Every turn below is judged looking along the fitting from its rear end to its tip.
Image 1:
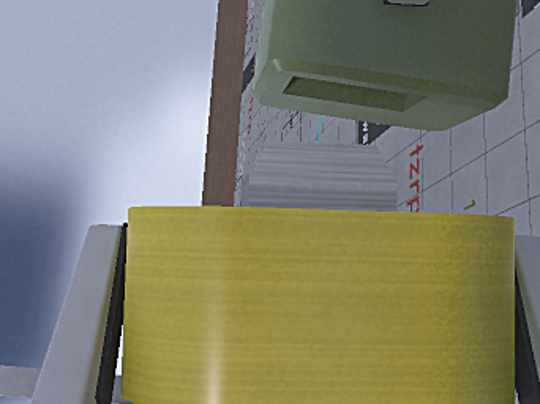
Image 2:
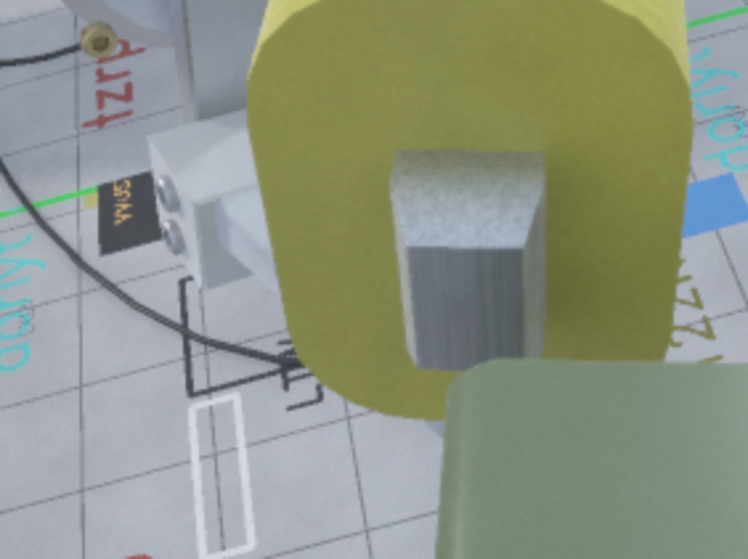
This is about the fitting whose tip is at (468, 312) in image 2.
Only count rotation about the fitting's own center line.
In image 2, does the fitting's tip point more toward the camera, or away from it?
Toward
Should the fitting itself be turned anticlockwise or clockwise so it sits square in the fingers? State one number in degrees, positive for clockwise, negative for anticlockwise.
-6
